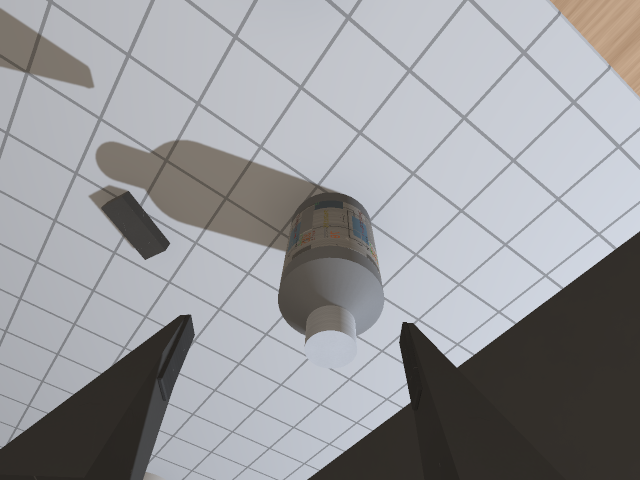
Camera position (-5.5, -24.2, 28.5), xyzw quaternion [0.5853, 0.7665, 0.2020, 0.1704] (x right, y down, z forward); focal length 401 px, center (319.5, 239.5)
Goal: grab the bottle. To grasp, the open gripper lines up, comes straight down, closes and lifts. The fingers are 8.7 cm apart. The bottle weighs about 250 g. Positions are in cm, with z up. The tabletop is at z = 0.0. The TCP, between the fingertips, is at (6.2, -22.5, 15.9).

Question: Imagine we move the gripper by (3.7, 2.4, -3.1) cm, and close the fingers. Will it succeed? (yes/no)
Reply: yes

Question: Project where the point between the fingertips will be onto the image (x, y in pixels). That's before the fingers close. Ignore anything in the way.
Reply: (327, 346)

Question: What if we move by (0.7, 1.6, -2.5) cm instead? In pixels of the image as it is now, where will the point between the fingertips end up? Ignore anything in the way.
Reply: (330, 308)

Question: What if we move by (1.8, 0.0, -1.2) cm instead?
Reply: (290, 339)

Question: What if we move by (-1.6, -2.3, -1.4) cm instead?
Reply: (254, 267)

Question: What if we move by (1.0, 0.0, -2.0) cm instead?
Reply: (295, 313)

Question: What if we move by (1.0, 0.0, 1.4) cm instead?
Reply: (289, 371)

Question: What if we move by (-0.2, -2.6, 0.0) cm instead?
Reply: (236, 311)

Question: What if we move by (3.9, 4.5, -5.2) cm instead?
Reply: (362, 330)

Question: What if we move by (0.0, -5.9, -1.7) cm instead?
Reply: (168, 272)
